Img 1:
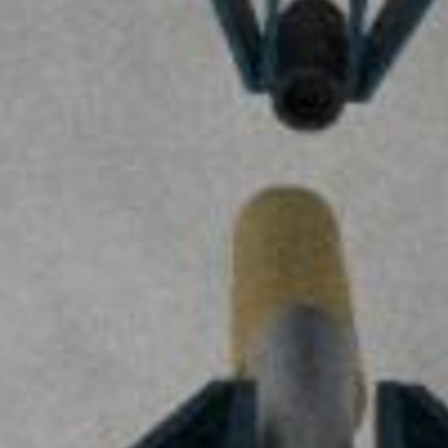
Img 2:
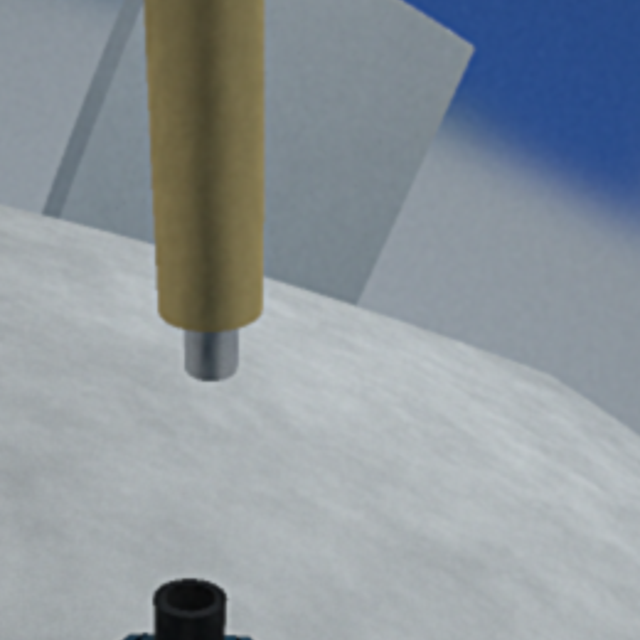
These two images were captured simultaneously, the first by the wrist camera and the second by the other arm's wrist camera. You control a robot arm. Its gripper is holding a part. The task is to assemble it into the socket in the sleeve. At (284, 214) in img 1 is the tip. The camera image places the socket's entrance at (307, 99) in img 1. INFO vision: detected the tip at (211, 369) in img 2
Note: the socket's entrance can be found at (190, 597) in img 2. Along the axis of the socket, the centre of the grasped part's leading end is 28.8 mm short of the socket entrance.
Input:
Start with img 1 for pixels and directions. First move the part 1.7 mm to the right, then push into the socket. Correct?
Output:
No. Swing the part's rear end 3 degrees to the left and 12 degrees further from the camera, pivoting on its tip. Then make that move, and push it straight in.
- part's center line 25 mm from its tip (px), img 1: (290, 298)
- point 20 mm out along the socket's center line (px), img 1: (302, 178)
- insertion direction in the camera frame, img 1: [0.02, -0.52, 0.85]
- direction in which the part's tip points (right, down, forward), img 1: [-0.04, -0.34, 0.94]
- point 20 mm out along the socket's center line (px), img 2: (193, 443)
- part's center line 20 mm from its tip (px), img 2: (208, 191)
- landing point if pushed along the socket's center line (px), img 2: (204, 599)
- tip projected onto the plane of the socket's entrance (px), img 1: (293, 95)

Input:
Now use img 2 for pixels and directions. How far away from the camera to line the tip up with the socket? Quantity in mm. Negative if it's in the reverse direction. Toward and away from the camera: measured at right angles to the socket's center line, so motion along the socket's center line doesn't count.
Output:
+0.4
